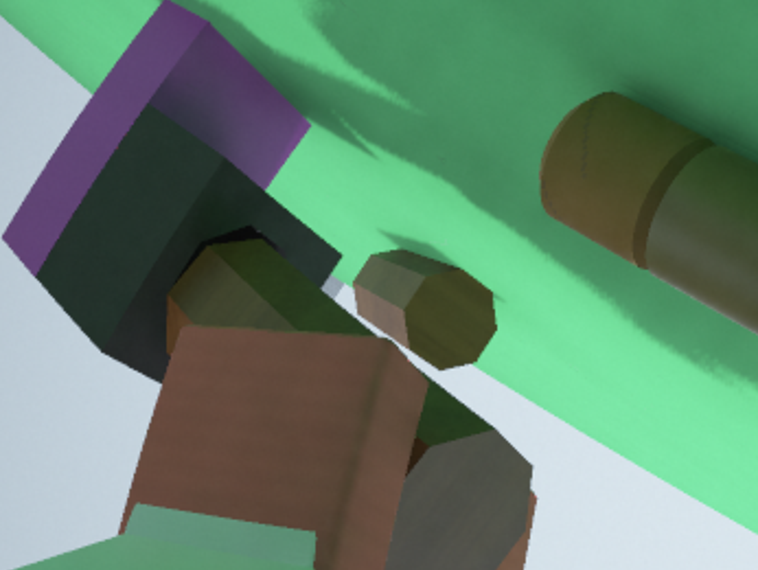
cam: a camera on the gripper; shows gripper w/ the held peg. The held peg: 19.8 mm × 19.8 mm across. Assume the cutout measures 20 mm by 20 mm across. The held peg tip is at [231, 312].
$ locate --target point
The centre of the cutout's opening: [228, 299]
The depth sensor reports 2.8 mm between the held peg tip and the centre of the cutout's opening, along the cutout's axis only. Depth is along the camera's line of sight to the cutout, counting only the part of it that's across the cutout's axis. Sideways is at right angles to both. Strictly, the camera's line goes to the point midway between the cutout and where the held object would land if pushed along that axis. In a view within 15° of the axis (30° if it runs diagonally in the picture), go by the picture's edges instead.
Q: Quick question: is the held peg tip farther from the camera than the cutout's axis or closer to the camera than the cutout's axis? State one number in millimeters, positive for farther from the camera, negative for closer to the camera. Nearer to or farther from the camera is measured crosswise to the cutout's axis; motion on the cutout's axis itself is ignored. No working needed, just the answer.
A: -1
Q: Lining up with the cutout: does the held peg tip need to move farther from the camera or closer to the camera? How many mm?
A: 1 mm farther
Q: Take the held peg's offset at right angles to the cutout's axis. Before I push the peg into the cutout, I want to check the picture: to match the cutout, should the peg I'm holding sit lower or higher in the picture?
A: higher
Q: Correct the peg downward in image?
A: No
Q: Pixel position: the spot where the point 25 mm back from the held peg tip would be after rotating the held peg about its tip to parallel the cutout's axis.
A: [334, 396]
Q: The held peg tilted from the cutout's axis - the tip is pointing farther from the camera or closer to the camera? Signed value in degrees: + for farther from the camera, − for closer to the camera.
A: +8
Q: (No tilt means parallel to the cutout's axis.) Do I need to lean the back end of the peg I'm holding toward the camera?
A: No.
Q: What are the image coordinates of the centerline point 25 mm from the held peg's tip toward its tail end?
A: [311, 391]
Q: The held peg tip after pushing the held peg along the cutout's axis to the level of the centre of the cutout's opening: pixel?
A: [221, 303]
